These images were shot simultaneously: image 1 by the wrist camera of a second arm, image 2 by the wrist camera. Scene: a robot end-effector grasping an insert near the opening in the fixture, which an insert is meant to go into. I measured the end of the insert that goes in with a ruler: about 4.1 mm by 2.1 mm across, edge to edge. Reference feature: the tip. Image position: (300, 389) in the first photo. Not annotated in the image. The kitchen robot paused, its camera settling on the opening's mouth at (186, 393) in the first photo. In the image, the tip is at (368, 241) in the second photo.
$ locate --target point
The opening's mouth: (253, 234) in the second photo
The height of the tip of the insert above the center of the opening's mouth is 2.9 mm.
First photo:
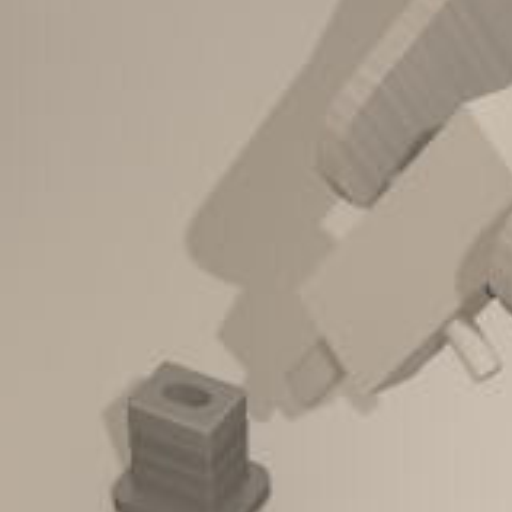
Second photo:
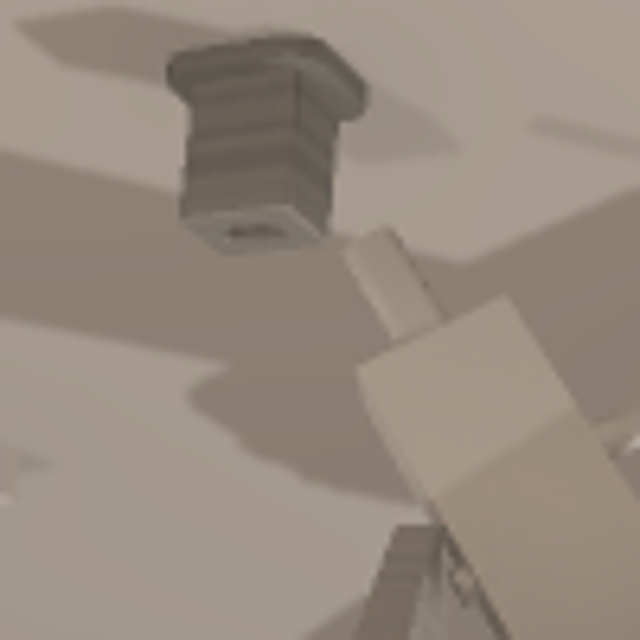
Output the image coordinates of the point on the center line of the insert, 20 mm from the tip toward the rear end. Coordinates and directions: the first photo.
(407, 279)

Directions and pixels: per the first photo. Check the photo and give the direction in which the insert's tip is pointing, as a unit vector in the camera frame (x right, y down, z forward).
[-0.42, 0.45, 0.78]

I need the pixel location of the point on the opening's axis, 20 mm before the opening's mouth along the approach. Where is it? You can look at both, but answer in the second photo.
(227, 499)

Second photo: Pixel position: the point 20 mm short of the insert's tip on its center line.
(502, 463)

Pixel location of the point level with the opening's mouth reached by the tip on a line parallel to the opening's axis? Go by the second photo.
(371, 204)

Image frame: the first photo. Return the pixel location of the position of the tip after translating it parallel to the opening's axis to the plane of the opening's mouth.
(300, 413)

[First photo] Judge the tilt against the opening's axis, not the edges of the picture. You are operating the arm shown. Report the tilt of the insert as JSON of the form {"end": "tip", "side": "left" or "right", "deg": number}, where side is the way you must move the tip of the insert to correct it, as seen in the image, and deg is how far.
{"end": "tip", "side": "right", "deg": 26}

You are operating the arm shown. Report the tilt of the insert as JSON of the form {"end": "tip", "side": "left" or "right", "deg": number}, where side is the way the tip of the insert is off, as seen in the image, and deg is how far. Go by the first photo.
{"end": "tip", "side": "left", "deg": 26}

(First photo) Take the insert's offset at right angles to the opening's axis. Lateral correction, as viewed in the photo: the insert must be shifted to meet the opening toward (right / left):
Left

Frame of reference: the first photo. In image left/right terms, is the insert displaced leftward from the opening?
No

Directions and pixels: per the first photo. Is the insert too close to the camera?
Yes.

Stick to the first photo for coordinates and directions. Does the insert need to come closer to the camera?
No.

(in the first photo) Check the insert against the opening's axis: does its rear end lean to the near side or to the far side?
Near side

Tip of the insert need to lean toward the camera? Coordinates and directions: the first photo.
Yes

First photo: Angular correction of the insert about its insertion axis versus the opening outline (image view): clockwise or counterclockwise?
counterclockwise

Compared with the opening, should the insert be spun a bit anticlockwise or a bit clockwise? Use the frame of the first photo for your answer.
anticlockwise
